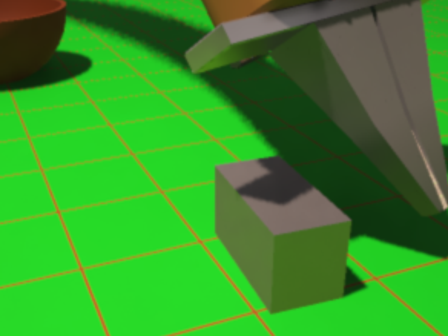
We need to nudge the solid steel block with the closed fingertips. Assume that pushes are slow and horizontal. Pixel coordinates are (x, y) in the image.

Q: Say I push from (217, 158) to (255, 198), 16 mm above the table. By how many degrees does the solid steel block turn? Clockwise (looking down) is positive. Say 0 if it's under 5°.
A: 0
